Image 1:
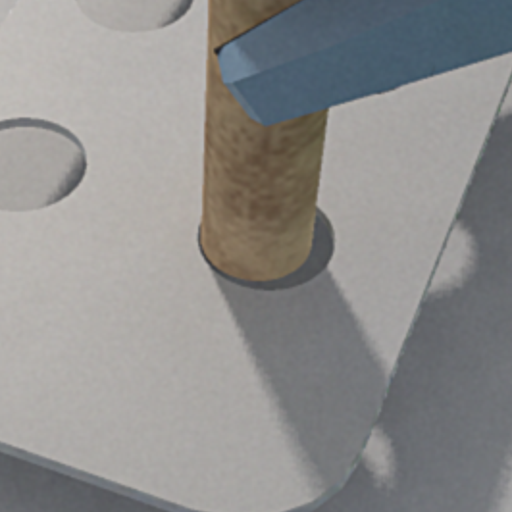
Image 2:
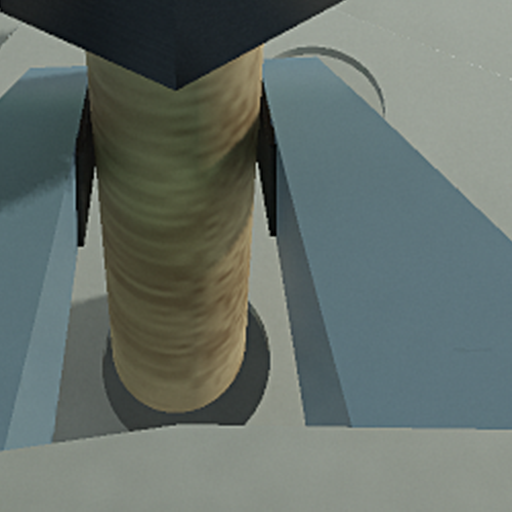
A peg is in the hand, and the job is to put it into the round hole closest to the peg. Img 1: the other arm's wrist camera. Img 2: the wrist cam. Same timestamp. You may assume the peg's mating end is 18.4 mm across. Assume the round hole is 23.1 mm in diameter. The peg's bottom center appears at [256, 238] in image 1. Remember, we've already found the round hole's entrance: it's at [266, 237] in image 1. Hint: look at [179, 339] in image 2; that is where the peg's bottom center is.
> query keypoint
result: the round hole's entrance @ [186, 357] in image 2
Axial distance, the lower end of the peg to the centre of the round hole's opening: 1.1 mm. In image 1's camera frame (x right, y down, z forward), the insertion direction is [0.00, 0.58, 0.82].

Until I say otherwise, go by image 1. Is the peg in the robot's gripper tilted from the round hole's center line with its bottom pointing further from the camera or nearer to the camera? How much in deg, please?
0°
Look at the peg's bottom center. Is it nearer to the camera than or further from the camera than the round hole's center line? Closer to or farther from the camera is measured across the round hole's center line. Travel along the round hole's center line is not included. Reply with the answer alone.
Nearer
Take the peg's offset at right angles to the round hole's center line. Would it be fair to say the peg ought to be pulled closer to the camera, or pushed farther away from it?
pushed
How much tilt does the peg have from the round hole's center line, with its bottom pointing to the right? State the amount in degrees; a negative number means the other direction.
0
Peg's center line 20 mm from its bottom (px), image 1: [263, 150]
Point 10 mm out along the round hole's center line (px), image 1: [270, 195]
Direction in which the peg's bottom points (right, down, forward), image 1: [0.00, 0.58, 0.82]
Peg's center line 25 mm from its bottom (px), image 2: [177, 242]
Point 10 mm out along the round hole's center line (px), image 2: [186, 321]
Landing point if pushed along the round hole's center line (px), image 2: [179, 343]
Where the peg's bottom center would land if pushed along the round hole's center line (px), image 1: [255, 243]
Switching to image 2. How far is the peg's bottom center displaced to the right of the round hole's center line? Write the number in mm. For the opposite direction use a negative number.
-1
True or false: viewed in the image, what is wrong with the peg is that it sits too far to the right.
False
